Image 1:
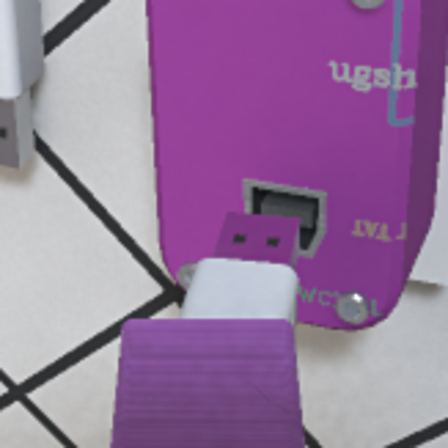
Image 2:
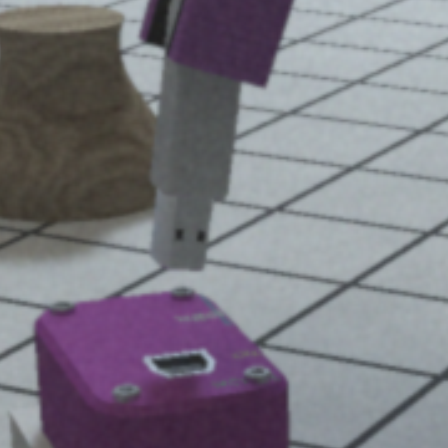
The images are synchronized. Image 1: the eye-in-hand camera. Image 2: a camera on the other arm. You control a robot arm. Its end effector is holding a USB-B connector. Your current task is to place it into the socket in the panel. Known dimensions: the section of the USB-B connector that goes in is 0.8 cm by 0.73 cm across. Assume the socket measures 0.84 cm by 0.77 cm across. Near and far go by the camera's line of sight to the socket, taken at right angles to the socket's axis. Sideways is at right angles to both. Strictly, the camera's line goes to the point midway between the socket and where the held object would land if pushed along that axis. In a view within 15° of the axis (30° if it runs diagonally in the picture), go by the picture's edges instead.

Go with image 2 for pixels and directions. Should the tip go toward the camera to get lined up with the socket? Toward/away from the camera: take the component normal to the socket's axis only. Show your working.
Image 2: tip at (179, 264), socket at (181, 364)
Image 1: tip at (263, 242), socket at (284, 219)
Let g be the gap along the axis, d the offset away from image 2's camera, and s the offset to the right in image 2
s ≈ 0.4 mm
In image 2 it looks 15.8 mm out along the axis: 0.93 g + 0.36 d = 15.8
In image 1 it looks 3.4 mm out along the axis: 0.59 g - 0.79 d - 0.14 s = 3.4
Solving: g = 14.5 mm, d = 6.4 mm
=> Yes

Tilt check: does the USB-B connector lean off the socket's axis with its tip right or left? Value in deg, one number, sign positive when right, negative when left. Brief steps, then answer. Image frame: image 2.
Tip at (179, 264)
30 mm back along its center line: (202, 77)
If it were straight, that would be at (171, 78)
The difference has a component of 30.7 px right
At about 6.56 px/mm, that's 30.7 / 6.56 = 4.7 mm
Its tail end leans asin(4.7 / 30) = 9° that way, so its tip points left
=> -9

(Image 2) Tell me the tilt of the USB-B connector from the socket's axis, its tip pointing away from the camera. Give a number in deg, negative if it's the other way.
-5
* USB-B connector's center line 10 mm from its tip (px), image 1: (249, 291)
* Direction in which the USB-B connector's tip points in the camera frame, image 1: [0.15, -0.57, 0.81]
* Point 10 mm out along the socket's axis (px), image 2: (179, 304)
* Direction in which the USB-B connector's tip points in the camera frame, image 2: [-0.16, 0.94, 0.29]
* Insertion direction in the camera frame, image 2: [-0.02, 0.92, 0.39]
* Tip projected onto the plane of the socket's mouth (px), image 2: (183, 349)
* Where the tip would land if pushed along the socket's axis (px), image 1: (301, 178)

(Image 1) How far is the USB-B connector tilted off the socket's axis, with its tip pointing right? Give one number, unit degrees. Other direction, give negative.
-8

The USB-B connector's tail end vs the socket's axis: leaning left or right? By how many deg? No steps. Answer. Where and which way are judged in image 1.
8° right
